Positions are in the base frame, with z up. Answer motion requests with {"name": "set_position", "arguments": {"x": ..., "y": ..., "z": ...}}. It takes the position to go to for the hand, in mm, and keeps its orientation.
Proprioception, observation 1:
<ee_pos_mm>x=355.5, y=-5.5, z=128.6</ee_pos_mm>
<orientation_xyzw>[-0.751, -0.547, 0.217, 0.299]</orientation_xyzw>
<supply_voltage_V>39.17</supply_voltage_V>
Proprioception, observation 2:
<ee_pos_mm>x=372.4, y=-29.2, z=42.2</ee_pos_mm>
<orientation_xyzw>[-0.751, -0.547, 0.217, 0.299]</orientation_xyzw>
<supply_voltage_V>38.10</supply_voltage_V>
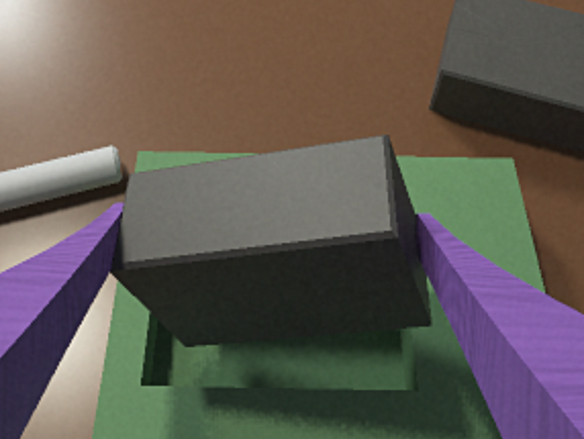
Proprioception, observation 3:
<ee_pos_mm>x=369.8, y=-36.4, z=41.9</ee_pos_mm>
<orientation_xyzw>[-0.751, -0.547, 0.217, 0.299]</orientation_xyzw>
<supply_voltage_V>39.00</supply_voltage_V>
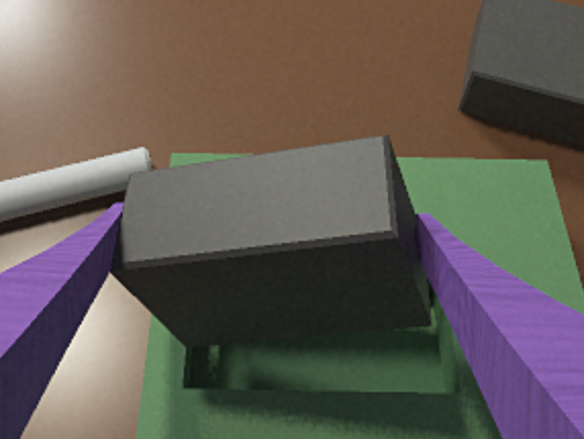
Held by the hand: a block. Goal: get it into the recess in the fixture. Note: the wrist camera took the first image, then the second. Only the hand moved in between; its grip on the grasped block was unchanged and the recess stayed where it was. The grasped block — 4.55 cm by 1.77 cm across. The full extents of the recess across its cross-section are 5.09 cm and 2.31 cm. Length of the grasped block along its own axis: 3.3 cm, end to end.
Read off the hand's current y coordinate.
-36.4 mm
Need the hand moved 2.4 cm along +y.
{"name": "set_position", "arguments": {"x": 369.8, "y": -12.4, "z": 41.9}}
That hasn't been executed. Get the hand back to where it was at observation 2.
{"name": "set_position", "arguments": {"x": 372.4, "y": -29.2, "z": 42.2}}
